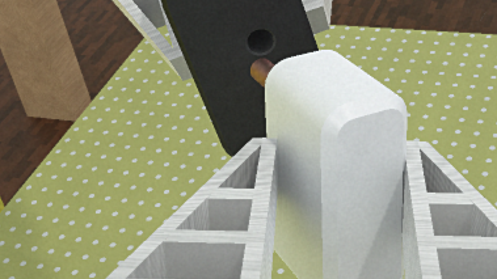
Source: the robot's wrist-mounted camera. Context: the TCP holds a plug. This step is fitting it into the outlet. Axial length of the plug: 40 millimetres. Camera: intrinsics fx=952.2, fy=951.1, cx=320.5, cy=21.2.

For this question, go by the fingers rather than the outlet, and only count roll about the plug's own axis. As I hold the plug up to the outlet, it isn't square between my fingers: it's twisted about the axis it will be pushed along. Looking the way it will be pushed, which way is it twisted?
Counterclockwise
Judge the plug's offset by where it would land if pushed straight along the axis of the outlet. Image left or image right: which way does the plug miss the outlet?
Image left
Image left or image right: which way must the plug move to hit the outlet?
Image right
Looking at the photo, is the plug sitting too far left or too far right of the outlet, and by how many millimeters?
Too far left, 4.2 mm
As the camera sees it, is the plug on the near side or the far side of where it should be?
the near side
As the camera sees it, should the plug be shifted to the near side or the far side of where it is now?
the far side
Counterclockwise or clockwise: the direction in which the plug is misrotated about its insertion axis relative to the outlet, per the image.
clockwise
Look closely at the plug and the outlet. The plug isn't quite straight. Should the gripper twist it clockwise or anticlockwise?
anticlockwise
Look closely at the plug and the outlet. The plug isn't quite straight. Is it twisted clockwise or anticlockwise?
clockwise
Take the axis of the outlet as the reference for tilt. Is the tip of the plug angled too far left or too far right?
Too far left
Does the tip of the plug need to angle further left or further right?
Further right
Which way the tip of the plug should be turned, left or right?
It should be turned to the right.
